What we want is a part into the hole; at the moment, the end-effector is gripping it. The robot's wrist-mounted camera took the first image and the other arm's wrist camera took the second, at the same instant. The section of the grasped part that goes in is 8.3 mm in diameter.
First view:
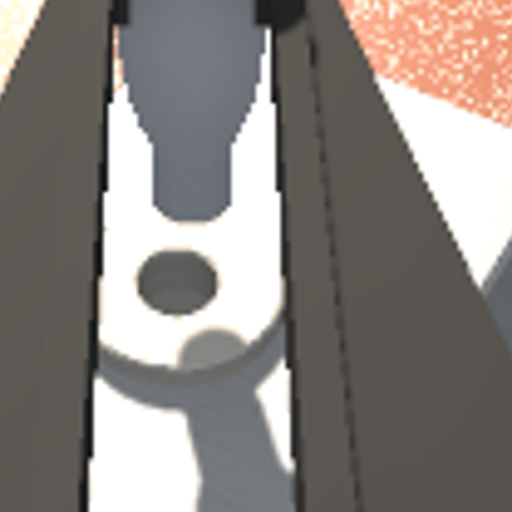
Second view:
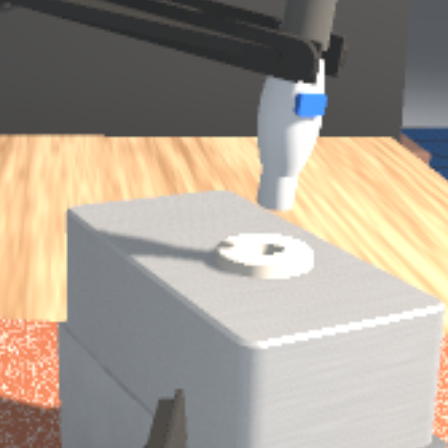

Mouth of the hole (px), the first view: [177, 282]
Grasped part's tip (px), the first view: [191, 198]
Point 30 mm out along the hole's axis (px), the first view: [174, 99]
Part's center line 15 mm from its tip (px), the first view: [191, 88]
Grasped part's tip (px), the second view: [274, 204]
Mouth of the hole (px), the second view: [264, 248]
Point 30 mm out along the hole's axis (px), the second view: [270, 120]
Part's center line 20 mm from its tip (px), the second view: [289, 120]
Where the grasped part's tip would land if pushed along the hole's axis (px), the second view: [272, 252]
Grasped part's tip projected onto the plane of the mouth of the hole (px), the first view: [192, 261]

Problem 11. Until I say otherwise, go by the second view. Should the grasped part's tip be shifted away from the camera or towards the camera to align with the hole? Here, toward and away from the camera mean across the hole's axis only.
Away

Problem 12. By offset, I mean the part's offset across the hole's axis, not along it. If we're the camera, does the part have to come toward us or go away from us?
away from us

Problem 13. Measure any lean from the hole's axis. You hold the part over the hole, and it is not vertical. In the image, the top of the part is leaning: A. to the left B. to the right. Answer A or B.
B

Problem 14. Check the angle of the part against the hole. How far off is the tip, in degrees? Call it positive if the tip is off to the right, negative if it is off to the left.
-7°

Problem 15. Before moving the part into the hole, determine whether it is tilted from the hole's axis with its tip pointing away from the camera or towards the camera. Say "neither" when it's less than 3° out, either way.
Away

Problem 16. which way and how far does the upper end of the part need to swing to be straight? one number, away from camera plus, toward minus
+4°

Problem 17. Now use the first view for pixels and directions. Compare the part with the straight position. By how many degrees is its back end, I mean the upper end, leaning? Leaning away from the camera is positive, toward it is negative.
+8°

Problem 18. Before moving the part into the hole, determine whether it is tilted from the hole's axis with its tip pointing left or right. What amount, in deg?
0°
